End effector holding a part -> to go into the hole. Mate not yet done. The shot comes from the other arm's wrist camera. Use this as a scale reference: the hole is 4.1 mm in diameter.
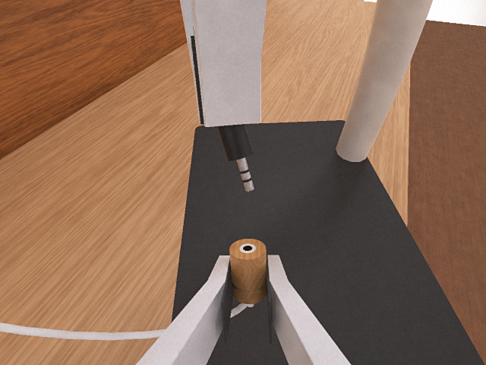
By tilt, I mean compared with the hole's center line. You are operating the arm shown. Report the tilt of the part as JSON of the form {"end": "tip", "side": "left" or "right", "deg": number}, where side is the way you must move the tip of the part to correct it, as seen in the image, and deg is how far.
{"end": "tip", "side": "left", "deg": 13.4}

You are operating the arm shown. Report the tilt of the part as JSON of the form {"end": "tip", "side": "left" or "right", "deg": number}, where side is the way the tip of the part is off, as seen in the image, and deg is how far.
{"end": "tip", "side": "right", "deg": 13.4}

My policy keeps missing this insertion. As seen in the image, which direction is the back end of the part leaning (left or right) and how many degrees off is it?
Left, 13.4 degrees

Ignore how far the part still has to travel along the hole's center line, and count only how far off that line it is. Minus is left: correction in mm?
-2.1 mm

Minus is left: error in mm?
2.1 mm

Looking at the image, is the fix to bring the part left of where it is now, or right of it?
The fix is to bring it left.
